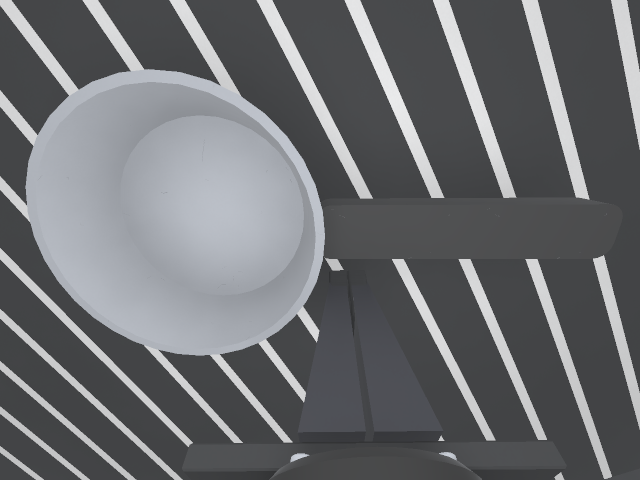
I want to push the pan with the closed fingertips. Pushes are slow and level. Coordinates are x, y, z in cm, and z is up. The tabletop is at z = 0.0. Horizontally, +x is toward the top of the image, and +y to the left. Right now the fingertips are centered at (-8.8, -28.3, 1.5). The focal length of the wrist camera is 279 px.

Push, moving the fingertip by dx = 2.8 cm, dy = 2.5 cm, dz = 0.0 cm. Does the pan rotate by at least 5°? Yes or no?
Yes

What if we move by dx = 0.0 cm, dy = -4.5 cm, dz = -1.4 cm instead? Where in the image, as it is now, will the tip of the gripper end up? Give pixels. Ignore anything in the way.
(428, 269)

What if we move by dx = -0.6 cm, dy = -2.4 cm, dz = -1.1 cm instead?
(389, 283)

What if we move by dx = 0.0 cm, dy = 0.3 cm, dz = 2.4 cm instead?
(344, 309)
